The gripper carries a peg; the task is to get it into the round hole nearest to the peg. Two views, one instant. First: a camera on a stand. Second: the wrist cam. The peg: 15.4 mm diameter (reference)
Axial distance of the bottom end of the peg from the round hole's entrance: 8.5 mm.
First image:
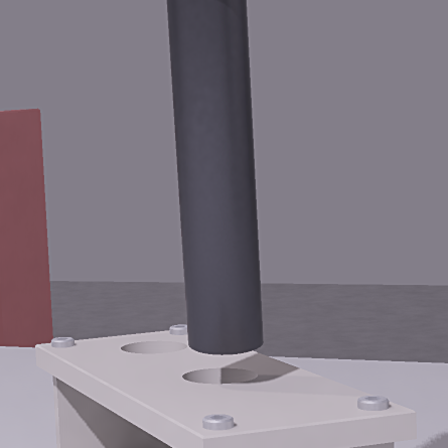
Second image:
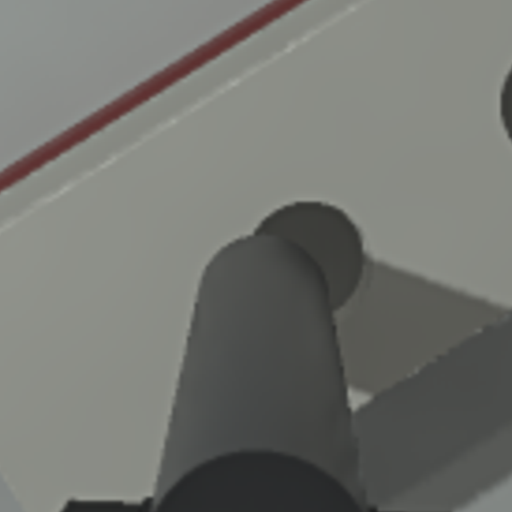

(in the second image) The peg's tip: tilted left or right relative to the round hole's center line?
Right
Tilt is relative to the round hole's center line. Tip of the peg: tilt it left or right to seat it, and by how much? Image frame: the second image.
Left by 8°
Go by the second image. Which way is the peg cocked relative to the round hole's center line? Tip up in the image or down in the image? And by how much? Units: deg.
0°
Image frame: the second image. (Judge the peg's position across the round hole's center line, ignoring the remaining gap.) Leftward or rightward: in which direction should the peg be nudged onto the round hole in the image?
Rightward
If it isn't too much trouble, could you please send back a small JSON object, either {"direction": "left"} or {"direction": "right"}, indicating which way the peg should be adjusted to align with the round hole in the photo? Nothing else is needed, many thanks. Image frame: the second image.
{"direction": "right"}
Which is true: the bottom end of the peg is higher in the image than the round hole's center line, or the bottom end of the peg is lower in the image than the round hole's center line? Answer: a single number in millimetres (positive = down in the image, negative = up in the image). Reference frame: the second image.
2.4
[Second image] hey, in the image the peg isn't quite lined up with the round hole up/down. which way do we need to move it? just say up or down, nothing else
up
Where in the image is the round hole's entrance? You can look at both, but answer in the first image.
[219, 375]
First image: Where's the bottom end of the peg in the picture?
[225, 342]
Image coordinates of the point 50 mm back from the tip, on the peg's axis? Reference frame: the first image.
[212, 105]
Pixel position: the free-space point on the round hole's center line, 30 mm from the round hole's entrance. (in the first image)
[213, 236]
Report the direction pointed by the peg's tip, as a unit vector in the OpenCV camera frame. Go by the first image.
[0.10, 0.97, 0.23]
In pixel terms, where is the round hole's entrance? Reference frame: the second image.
[308, 266]
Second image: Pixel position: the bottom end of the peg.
[263, 299]
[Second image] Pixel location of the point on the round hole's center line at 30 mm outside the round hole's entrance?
[356, 314]
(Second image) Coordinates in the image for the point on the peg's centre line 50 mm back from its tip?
[261, 410]
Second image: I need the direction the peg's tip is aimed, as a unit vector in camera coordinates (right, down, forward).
[0.08, -0.04, 1.00]
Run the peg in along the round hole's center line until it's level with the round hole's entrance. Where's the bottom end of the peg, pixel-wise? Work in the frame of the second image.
[253, 286]
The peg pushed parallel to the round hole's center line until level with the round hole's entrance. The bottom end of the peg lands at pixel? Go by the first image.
[227, 382]
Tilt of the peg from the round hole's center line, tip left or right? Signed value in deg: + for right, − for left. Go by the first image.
1
